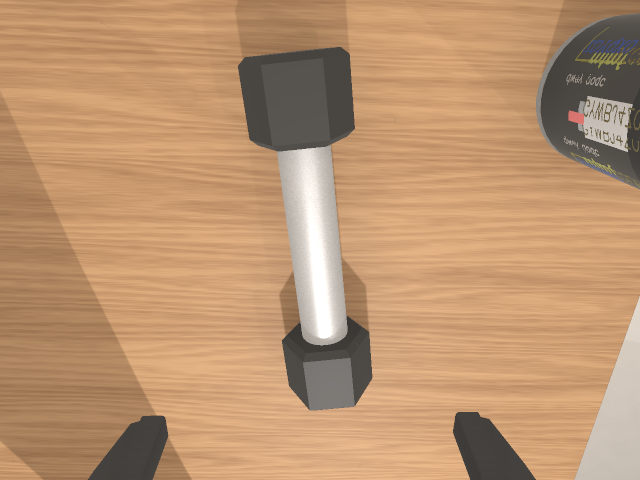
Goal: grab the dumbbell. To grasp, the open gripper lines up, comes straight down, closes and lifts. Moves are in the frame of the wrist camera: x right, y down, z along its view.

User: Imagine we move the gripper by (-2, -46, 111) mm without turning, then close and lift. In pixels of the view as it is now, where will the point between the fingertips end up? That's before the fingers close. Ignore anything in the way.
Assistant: (310, 244)

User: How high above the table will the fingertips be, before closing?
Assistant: 13 mm

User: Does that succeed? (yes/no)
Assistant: yes

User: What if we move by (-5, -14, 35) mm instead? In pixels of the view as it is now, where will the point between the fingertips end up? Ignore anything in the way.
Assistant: (298, 341)

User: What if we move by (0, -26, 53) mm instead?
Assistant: (314, 298)

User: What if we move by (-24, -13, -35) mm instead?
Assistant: (175, 431)

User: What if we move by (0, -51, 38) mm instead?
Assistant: (313, 229)
